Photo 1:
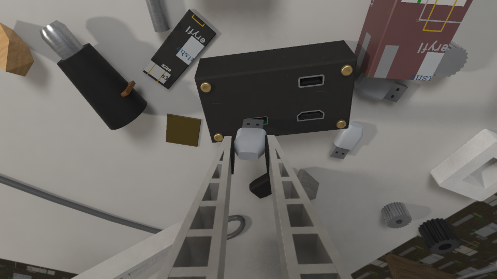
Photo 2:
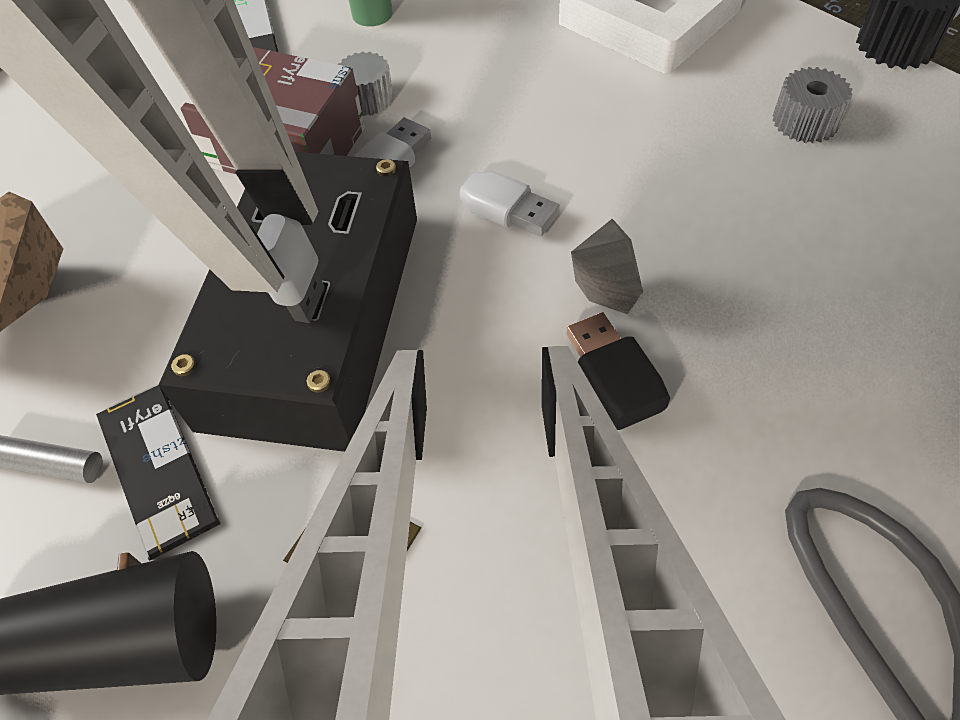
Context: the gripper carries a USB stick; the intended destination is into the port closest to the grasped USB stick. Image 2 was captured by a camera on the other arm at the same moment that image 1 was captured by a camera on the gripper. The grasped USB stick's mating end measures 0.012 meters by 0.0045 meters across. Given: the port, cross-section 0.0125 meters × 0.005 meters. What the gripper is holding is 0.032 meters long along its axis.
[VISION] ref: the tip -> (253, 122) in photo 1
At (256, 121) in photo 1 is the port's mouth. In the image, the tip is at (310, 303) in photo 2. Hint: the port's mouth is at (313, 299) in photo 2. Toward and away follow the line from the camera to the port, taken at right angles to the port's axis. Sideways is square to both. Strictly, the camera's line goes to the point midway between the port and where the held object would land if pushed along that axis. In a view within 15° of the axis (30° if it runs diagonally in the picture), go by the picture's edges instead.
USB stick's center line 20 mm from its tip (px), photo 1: (250, 142)
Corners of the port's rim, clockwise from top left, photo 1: (246, 119), (266, 116), (267, 123), (247, 125)
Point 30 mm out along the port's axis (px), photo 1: (258, 154)
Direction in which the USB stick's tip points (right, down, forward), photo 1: [0.11, -0.60, 0.79]
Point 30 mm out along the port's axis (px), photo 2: (286, 222)
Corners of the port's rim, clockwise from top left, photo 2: (311, 280), (328, 282), (316, 319), (298, 317)
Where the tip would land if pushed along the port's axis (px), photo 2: (310, 305)
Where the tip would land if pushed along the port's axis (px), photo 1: (253, 121)
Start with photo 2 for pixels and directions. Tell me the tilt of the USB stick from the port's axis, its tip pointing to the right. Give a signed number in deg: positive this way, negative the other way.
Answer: 6
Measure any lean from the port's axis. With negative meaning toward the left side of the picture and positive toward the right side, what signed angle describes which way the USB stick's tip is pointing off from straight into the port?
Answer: +6°
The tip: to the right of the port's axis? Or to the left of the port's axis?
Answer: Left
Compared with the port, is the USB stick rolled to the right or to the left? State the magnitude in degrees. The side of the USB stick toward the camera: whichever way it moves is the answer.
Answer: 6 deg left
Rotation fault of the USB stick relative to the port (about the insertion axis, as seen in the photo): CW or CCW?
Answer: CW
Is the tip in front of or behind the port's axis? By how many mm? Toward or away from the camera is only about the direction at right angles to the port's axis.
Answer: 1 mm in front
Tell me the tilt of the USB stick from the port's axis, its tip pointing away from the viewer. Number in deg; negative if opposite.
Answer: 4
